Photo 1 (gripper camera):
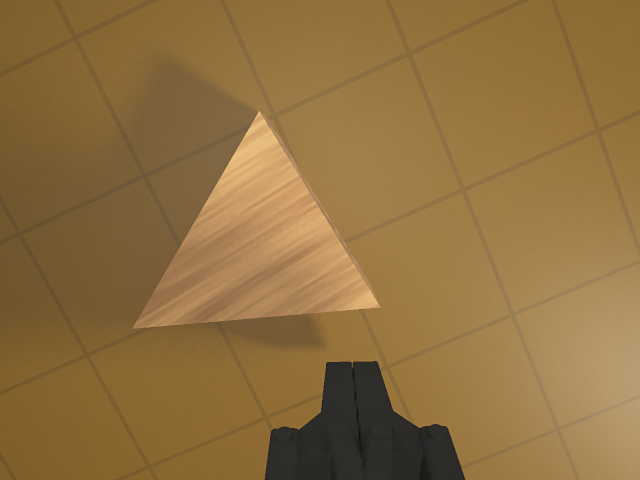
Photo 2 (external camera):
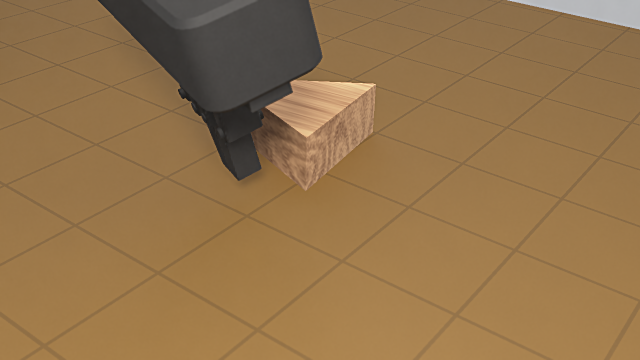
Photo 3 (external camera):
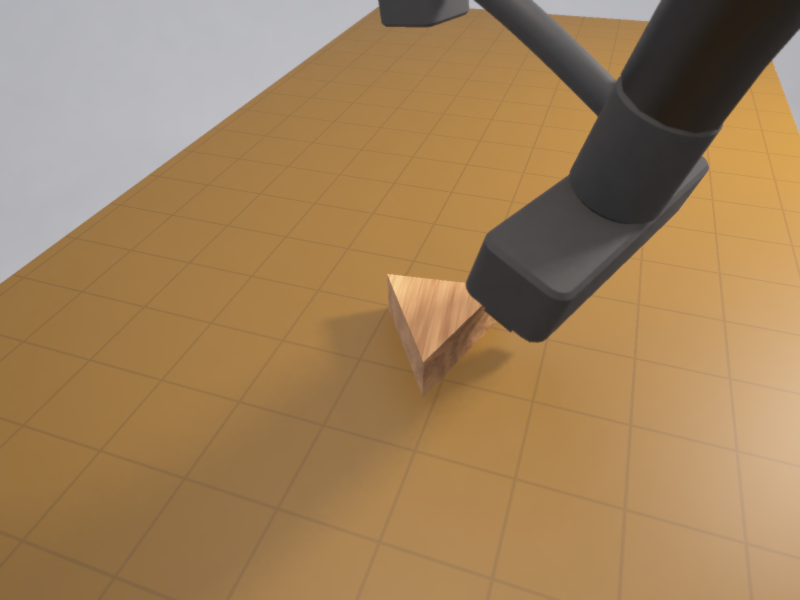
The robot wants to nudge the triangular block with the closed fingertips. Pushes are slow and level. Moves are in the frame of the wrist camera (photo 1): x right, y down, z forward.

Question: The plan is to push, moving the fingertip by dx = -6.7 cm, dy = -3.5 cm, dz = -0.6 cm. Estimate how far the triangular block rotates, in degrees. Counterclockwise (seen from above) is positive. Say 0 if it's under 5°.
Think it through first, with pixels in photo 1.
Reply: The push goes from (351, 375) to (144, 270).
In photo 1, it goes mostly left.
The center of mass is at (262, 244).
The push's line passes below the center of mass.
Pushing left, below the center of mass, turns it clockwise.
Answer: -25

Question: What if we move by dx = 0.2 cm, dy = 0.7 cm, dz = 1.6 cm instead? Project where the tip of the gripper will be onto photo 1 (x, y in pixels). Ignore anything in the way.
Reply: (355, 381)

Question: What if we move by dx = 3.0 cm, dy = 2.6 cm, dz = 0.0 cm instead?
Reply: (441, 452)

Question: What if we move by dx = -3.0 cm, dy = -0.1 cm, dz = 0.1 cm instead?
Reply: (261, 371)

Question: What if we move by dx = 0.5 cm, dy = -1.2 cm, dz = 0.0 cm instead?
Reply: (367, 339)
